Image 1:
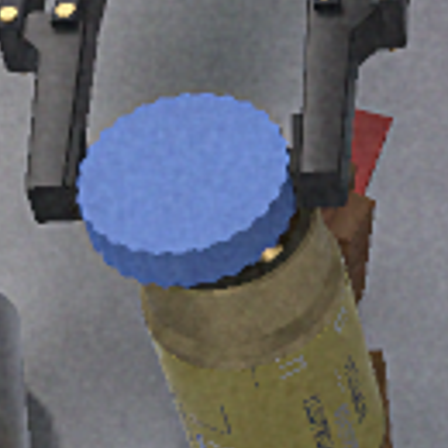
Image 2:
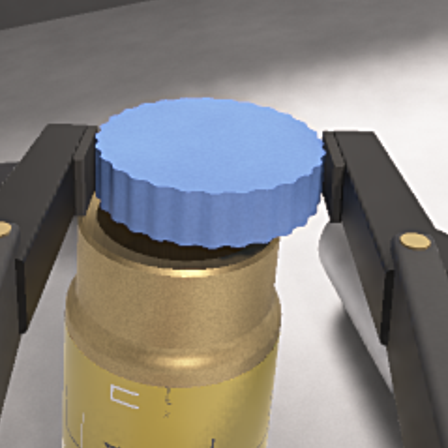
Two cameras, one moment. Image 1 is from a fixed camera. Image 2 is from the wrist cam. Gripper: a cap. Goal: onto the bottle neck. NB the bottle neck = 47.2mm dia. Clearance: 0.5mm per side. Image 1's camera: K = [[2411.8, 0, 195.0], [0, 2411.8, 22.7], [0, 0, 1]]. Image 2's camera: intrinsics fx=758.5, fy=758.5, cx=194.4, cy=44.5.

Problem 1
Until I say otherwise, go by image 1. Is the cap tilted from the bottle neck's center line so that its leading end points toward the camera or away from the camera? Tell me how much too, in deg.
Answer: 0.5° away
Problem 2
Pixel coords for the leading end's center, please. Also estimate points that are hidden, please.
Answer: [191, 204]
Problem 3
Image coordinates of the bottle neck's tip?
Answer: [221, 218]
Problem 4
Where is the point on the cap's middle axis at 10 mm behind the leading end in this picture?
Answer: [183, 176]
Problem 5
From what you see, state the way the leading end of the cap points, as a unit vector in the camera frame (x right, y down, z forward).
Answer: [0.19, 0.71, 0.67]
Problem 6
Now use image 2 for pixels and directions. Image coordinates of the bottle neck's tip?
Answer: [180, 214]
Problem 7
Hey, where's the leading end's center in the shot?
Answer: [207, 186]
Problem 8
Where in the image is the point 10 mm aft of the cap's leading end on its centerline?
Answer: [209, 146]
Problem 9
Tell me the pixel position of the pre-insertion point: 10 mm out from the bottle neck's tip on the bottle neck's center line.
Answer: [182, 175]
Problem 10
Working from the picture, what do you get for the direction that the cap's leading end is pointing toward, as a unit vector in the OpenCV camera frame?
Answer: [-0.04, 0.96, 0.29]
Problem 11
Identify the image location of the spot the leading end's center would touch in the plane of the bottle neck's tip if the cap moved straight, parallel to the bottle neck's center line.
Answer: [205, 213]
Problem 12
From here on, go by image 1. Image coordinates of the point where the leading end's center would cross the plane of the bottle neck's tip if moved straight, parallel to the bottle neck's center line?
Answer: [197, 223]
